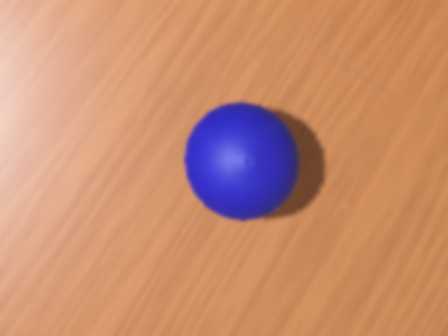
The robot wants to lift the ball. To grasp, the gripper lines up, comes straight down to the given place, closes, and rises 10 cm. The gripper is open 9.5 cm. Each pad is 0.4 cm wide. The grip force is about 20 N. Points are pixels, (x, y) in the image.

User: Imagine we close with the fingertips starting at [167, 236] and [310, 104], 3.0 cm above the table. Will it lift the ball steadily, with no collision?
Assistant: Yes
